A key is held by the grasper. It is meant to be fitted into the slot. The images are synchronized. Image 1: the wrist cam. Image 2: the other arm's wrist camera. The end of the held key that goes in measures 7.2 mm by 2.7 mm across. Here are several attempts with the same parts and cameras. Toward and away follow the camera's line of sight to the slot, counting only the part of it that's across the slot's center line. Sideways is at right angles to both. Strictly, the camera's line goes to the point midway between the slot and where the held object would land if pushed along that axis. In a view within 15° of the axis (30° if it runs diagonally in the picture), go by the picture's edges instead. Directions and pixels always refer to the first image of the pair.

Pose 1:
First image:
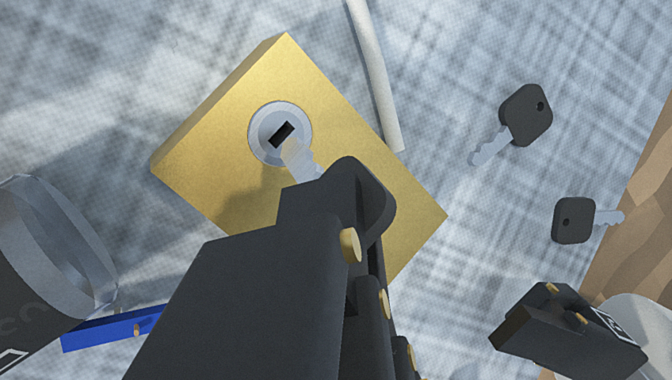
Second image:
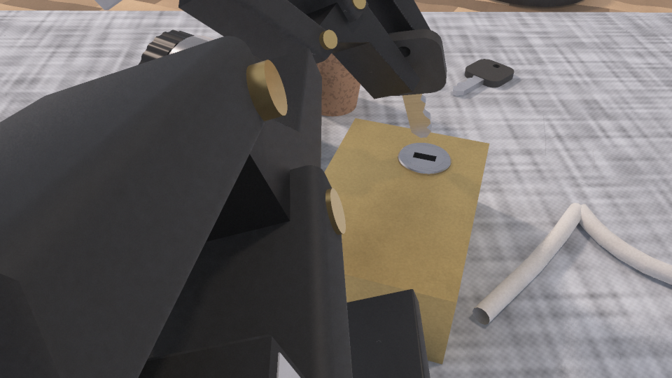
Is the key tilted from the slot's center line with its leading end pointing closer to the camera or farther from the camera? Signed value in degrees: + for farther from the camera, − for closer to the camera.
-13
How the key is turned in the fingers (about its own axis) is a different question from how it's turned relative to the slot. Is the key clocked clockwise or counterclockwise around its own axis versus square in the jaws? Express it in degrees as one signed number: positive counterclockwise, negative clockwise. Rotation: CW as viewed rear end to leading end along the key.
21
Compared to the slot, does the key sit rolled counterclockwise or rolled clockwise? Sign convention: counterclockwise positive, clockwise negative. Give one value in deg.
7
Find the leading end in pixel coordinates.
(289, 143)
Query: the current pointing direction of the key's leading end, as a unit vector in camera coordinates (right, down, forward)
[-0.41, -0.54, 0.74]

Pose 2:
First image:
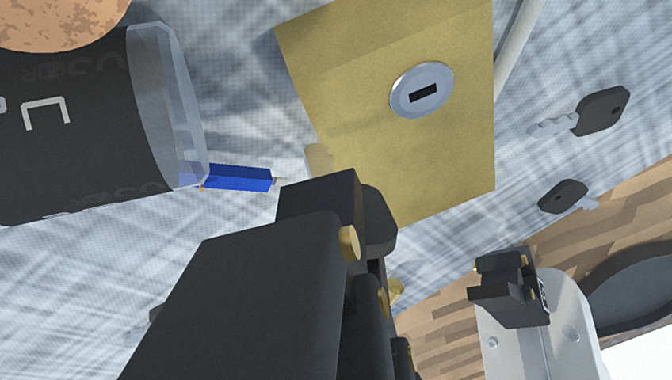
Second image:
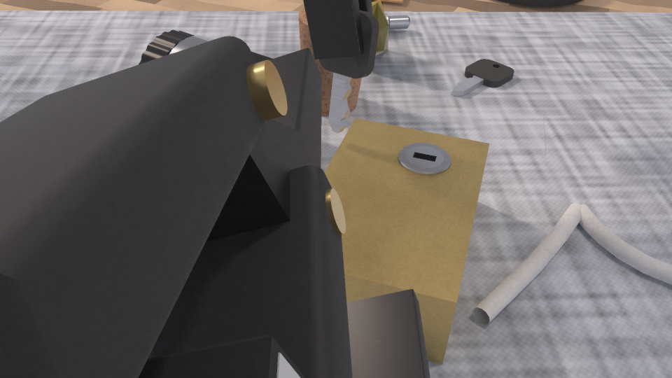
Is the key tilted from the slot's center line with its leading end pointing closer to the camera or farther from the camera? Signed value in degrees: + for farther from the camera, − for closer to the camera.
15
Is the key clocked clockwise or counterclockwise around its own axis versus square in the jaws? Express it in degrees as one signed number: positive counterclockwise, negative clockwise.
-23
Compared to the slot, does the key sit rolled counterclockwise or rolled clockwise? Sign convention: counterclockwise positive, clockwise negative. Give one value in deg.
-23
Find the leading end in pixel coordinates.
(315, 147)
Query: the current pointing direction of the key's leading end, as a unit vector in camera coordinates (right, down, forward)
[-0.20, -0.56, 0.80]
